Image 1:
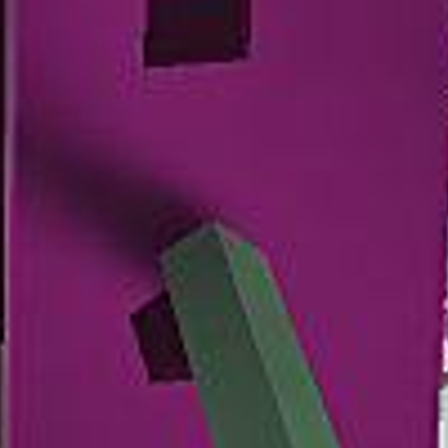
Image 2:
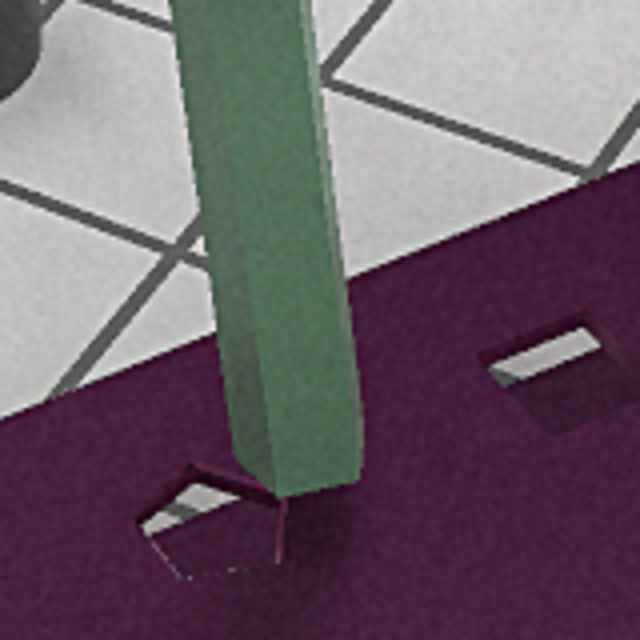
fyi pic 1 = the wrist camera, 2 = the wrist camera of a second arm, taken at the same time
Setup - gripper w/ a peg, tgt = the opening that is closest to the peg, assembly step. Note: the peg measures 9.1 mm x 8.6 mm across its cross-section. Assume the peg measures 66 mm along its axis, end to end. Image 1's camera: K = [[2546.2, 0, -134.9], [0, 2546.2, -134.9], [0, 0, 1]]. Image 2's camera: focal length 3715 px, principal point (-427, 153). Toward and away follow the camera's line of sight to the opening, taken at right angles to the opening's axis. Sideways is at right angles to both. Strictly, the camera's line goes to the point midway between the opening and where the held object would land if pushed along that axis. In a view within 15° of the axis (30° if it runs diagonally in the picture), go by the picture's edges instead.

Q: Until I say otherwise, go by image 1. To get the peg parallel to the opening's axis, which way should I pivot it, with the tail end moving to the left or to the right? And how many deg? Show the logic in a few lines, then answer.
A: Leading end at (211, 271)
30 mm back along its center line: (266, 440)
If it were straight, that would be at (352, 426)
The difference has a component of 73.4 px to the left
At about 13.53 px/mm, that's 73.4 / 13.53 = 5.4 mm
Its tail end leans asin(5.4 / 30) = 10° that way, so its leading end points to the right
Final answer: 10° right
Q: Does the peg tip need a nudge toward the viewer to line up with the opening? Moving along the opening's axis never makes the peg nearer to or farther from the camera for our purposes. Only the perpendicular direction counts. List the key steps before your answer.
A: Image 1: leading end at (211, 271), opening at (188, 330)
Image 2: leading end at (305, 457), opening at (213, 520)
Let g be the gap along the axis, d the offset away from image 1's camera, and s the offset to the right in image 1
s ≈ 4.8 mm
In image 1 it looks -2.5 mm out along the axis: 0.52 g + 0.86 d - 0.02 s = -2.5
In image 2 it looks 4.6 mm out along the axis: 0.68 g - 0.7 d - 0.23 s = 4.6
Solving: g = 3.4 mm, d = -4.8 mm
Final answer: no
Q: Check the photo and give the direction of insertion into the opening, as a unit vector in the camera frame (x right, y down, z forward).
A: [-0.22, -0.23, 0.95]
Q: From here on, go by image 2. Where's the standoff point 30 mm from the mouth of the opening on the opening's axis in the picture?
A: (220, 198)
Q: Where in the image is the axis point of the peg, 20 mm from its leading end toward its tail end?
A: (272, 213)
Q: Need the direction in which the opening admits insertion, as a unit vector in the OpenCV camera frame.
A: [0.10, 0.75, 0.66]
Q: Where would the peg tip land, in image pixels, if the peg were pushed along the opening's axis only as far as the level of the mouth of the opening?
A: (303, 490)
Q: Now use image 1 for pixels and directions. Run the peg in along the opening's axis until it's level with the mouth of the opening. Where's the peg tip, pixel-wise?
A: (197, 256)
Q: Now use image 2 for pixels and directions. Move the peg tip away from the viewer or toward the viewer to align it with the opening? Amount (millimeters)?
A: 3.2 mm toward
